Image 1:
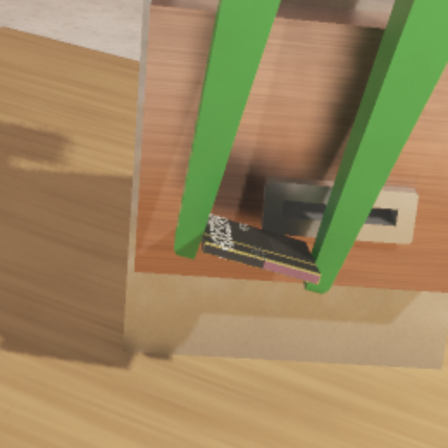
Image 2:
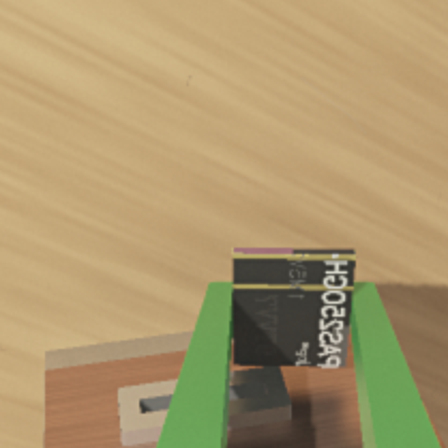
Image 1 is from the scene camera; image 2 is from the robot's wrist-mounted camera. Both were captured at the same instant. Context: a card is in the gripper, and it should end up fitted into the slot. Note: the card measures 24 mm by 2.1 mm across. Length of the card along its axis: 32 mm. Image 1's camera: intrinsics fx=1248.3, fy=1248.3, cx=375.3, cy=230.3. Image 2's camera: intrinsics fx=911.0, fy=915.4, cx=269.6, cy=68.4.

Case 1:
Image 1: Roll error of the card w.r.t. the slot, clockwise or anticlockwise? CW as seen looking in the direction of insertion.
clockwise
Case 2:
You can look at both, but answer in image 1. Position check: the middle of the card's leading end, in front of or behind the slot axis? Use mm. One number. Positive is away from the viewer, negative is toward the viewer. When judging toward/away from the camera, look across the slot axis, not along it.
+0.4
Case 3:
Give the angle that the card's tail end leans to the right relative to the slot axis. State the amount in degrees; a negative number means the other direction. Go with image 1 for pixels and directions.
+3
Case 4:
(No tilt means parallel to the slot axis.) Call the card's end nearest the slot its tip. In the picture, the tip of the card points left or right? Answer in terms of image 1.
left
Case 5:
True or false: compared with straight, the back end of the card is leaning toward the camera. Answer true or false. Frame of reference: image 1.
true
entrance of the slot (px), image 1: (340,213)
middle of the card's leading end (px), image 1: (252,231)
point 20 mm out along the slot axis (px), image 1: (349,246)
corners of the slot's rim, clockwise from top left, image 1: (283,200), (398,209), (396,226), (281,217)
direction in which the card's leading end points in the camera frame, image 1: [-0.15, -0.20, 0.97]
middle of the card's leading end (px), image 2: (289,363)
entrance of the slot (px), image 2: (203,396)
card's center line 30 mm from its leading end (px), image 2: (293,258)
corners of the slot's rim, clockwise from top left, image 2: (138,399), (264,380), (268,394), (140,413)
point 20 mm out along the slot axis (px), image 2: (201,316)
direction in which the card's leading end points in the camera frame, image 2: [-0.02, 0.85, 0.53]
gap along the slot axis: 0.5 mm
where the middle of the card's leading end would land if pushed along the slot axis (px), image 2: (289,364)
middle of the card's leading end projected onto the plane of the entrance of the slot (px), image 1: (252,230)
